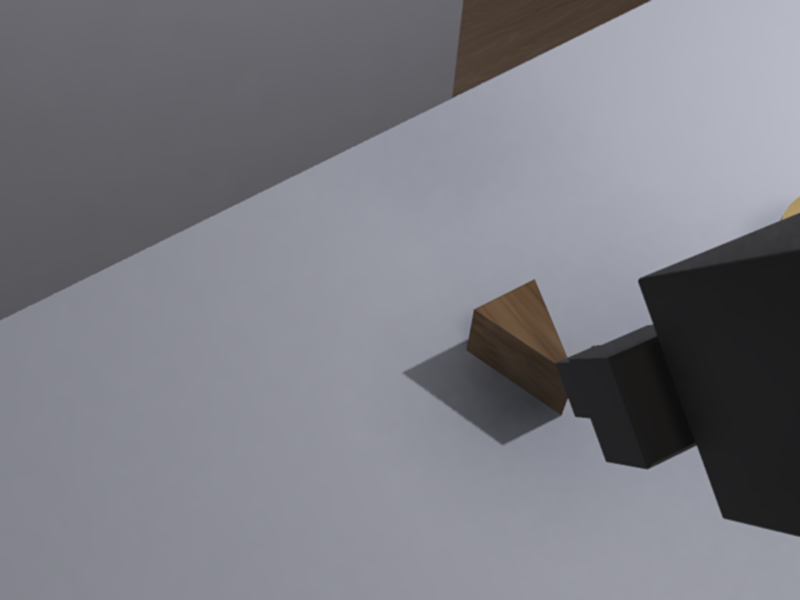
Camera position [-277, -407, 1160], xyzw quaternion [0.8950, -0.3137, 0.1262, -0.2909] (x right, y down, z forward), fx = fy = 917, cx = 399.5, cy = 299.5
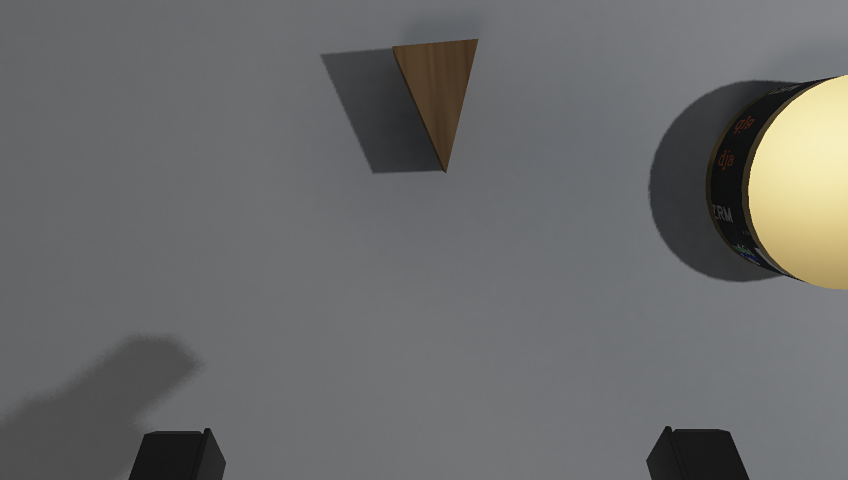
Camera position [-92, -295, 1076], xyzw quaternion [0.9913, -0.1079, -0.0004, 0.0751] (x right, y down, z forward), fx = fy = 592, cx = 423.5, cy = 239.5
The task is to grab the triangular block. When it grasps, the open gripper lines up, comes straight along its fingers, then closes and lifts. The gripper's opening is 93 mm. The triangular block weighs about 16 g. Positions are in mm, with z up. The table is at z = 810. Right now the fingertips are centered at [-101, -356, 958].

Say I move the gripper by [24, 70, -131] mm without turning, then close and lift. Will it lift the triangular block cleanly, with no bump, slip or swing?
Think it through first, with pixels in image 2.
Open fingertips: [333, 123] and [557, 123]
Their height above the table: 17 mm
Way in: clear.
The fingers overlap it by 24 mm from their tips.
Width at the pads: 16 mm
Once gripped, the pads press on it about 20° from head-on.
Weight: about 16 g
Center of mass: [437, 91]
The pads can hold that.
Answer: Yes.
